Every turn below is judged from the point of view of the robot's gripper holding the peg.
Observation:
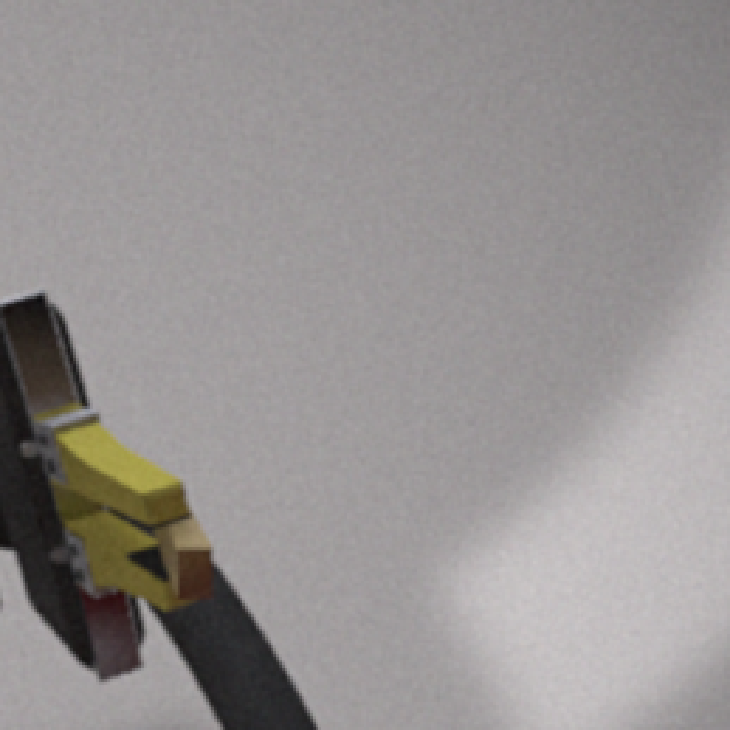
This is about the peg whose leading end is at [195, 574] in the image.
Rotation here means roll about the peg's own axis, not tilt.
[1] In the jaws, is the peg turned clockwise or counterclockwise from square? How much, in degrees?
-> counterclockwise, 11 deg
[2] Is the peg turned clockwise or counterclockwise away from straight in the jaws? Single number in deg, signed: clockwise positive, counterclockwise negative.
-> -11
